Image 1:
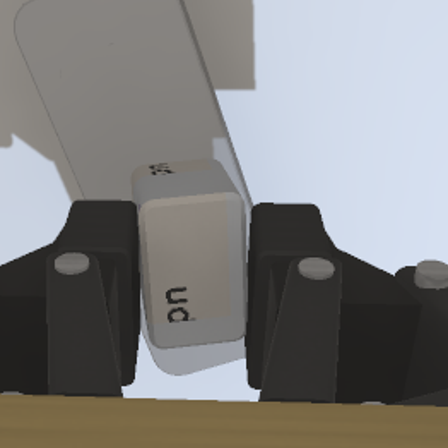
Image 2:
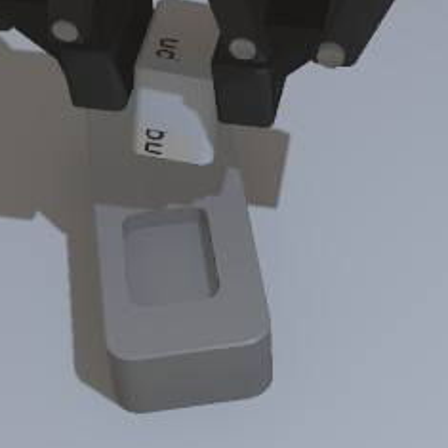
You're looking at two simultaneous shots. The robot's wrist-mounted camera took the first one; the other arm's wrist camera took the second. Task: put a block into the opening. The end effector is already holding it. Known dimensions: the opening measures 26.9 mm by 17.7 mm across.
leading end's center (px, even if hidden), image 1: (180, 228)
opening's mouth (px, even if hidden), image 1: (183, 266)
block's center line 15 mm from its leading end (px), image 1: (191, 261)
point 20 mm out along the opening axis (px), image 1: (181, 310)
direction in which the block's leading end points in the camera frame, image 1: [-0.10, -0.39, 0.92]
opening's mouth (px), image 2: (169, 254)
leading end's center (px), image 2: (181, 121)
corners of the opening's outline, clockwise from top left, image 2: (120, 215), (205, 204), (221, 297), (130, 309)
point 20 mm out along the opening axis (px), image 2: (161, 180)
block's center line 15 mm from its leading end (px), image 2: (186, 61)
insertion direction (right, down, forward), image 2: [0.02, 0.73, 0.68]
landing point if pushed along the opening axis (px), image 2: (188, 198)
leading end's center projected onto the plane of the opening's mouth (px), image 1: (182, 191)
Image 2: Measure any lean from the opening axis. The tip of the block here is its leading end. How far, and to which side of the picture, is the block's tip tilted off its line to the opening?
8° to the left
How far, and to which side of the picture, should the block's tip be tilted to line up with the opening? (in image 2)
8° to the right
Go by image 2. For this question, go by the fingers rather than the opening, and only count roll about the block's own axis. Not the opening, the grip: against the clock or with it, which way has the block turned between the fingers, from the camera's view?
against
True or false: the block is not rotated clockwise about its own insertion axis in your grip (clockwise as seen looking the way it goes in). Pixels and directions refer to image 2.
True
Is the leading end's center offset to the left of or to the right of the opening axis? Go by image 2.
right
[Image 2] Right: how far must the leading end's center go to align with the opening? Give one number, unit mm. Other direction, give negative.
-5
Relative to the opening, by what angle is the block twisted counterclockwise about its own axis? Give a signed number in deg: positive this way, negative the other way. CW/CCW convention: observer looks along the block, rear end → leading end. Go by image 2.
-16
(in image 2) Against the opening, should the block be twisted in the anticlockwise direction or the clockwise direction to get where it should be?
anticlockwise
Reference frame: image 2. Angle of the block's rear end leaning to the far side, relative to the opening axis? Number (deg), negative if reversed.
-1
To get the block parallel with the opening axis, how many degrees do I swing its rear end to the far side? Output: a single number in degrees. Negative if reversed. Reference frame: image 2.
1
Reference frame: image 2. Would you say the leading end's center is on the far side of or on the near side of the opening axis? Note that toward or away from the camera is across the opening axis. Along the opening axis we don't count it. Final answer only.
far side
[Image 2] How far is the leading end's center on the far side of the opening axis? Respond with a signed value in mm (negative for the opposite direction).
16
